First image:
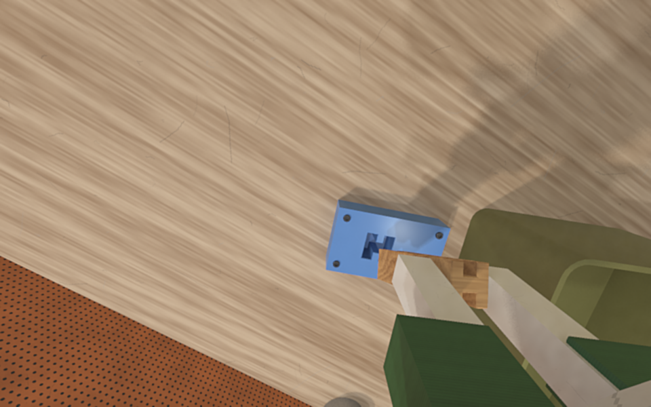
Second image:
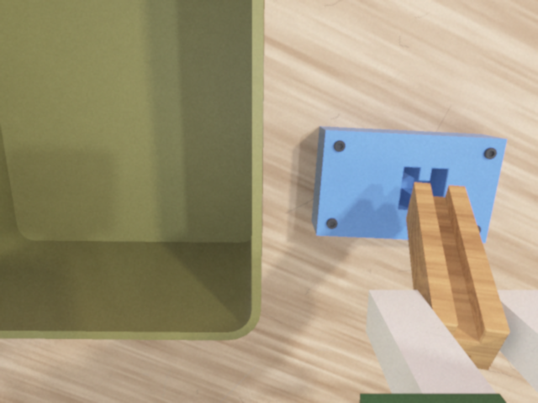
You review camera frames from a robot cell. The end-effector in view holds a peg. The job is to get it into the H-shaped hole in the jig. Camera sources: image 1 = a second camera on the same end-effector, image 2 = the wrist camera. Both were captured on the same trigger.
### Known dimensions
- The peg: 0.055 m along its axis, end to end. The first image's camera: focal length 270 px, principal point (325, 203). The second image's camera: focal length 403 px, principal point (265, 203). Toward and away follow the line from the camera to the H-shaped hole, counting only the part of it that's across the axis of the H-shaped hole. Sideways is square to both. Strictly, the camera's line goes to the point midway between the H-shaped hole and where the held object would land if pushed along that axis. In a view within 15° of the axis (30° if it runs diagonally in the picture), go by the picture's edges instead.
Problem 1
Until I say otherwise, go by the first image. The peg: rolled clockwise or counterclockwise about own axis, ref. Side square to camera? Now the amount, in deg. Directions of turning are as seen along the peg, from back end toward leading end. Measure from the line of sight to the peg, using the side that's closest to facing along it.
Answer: counterclockwise, 9°
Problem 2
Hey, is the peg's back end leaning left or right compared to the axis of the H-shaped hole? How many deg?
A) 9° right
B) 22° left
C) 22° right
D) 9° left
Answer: C
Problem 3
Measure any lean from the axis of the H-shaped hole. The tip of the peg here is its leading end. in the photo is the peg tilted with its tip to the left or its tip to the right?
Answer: left
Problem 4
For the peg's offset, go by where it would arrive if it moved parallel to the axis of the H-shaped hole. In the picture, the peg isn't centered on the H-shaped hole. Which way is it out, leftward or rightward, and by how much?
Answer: Rightward, 2.8 mm
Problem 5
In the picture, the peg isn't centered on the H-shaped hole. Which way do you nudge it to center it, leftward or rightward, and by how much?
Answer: Leftward, 2.8 mm
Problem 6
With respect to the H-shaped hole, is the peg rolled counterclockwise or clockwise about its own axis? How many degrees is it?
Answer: counterclockwise, 3°
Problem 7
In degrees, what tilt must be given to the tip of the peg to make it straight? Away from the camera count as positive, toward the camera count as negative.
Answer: -13°
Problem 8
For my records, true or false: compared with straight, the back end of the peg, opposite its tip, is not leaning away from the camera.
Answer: True
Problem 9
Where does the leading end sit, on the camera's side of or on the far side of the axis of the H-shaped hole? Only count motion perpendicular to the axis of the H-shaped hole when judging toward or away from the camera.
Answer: far side
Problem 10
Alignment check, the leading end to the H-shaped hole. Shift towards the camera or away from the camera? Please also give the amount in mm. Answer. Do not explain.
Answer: towards, 2.2 mm
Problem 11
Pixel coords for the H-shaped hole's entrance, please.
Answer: (378, 248)
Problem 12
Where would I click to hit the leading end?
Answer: (391, 264)
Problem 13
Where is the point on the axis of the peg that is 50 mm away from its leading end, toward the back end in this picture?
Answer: (459, 281)
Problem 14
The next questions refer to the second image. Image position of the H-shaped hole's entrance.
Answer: (422, 189)
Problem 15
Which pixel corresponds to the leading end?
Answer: (433, 202)
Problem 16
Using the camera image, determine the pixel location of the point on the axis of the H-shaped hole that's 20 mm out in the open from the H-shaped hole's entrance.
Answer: (445, 203)
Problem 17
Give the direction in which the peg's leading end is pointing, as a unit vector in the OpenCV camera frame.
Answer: [0.20, -0.61, 0.76]
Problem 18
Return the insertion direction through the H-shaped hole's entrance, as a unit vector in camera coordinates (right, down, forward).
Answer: [0.00, -0.27, 0.96]
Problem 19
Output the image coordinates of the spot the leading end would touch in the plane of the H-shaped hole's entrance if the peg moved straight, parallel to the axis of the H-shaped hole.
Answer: (413, 189)
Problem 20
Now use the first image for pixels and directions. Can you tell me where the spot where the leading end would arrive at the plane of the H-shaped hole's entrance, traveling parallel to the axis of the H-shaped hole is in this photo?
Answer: (383, 249)
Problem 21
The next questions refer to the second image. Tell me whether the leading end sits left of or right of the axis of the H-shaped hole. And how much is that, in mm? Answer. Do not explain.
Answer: left, 3.5 mm
